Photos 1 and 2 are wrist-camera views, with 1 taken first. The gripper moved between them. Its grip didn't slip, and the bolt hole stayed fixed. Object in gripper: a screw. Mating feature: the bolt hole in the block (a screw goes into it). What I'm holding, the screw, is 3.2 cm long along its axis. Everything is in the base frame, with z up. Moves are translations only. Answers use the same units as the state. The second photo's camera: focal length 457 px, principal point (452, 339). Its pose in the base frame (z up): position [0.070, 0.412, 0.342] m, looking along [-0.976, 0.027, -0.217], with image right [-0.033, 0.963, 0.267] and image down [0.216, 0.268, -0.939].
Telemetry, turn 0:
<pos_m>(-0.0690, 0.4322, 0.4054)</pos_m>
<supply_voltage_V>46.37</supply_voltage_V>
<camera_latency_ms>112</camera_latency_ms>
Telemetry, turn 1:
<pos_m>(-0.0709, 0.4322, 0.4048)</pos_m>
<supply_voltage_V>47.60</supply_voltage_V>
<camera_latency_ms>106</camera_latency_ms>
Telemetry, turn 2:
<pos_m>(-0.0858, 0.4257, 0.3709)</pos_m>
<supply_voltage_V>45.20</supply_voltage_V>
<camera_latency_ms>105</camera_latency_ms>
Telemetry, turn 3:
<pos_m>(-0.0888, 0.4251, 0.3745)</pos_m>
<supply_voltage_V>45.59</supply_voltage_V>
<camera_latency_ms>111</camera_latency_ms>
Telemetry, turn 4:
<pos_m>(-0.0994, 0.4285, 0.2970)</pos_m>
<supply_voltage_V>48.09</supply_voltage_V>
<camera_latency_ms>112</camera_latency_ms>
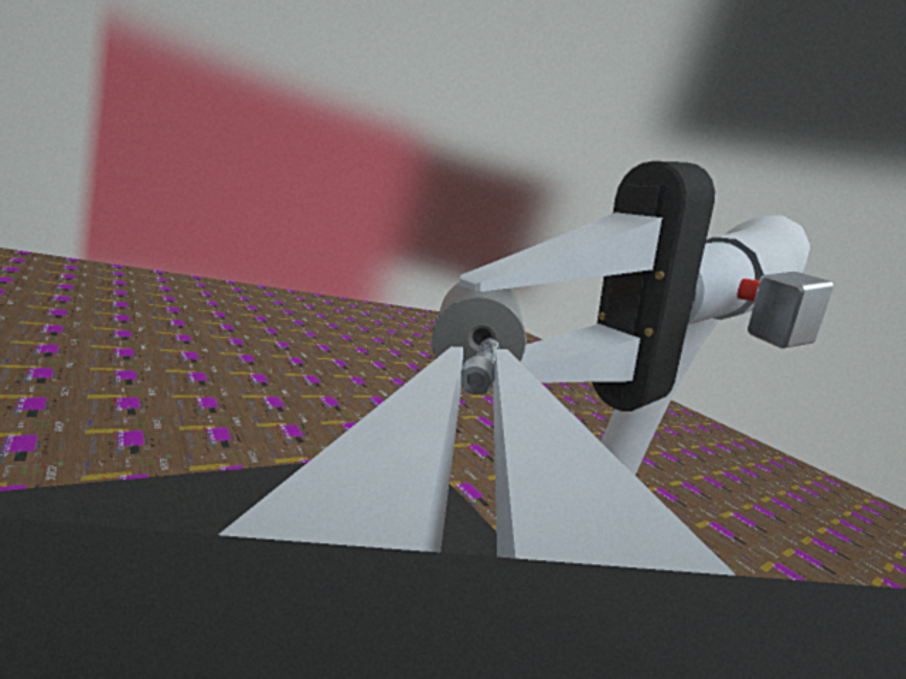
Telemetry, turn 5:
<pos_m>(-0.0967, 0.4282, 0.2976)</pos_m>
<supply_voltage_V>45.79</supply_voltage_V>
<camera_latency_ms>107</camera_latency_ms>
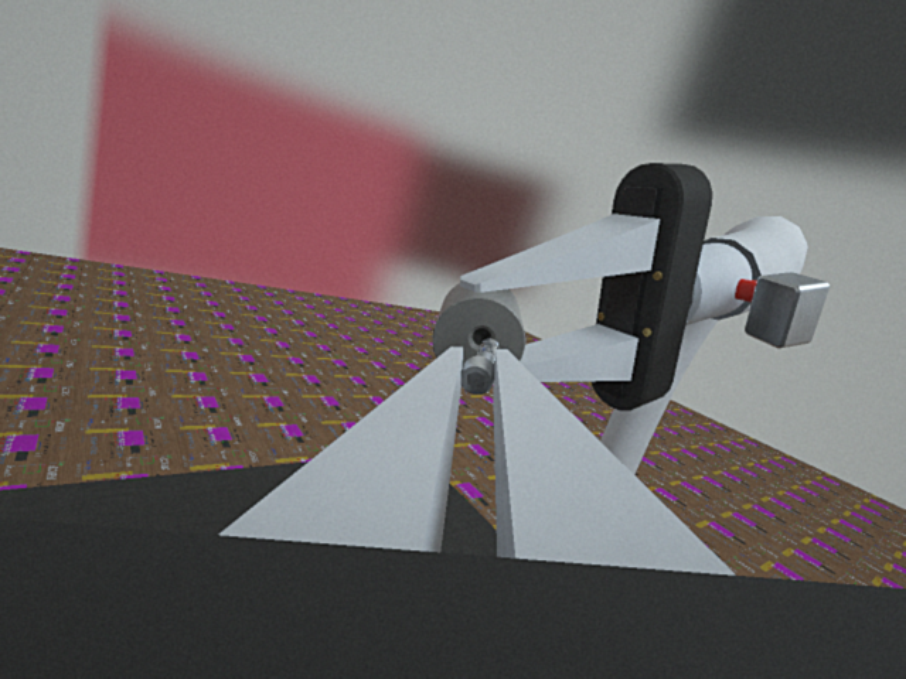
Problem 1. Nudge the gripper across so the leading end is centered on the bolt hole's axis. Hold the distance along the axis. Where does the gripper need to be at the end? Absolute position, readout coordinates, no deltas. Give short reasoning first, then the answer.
Now at (-0.0967, 0.4282, 0.2976)
Move by (-0.0002, -0.0033, -0.0011)
x: -0.0967 - 0.0002 = -0.0969
y: 0.4282 - 0.0033 = 0.4249
z: 0.2976 - 0.0011 = 0.2965
Final answer: (-0.0969, 0.4249, 0.2965)
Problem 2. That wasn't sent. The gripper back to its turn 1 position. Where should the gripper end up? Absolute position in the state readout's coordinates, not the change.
(-0.0709, 0.4322, 0.4048)
